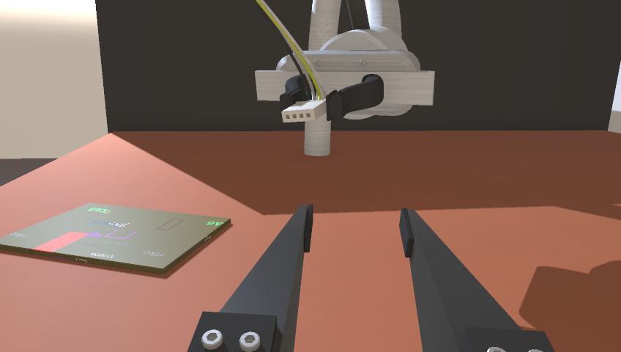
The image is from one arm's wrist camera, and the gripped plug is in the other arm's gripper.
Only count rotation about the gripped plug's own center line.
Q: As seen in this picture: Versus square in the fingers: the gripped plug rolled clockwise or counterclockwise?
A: counterclockwise
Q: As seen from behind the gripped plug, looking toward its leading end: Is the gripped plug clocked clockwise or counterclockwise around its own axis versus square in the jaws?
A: clockwise
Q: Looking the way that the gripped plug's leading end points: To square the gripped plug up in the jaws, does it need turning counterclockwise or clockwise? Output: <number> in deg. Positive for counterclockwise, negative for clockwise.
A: 6
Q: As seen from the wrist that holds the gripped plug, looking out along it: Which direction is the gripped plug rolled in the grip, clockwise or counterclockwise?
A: clockwise
